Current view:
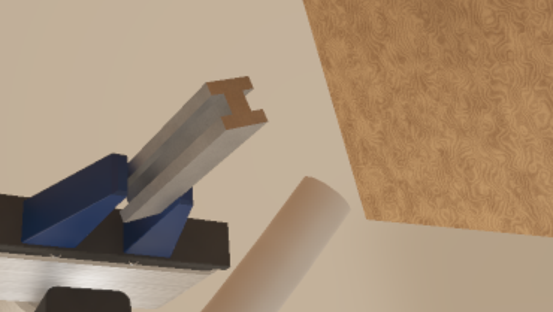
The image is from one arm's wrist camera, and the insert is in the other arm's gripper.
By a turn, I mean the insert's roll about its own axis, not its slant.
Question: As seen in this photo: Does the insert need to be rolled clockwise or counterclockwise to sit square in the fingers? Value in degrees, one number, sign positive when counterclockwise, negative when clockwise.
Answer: -21.6
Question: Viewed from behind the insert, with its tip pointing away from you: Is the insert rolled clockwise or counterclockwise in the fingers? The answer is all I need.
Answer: Clockwise
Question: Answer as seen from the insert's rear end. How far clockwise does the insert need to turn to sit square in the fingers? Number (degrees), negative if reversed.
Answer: -21.6
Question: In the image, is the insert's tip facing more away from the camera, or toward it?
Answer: Toward
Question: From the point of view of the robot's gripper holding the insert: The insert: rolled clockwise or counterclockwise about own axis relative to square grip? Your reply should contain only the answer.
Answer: Clockwise
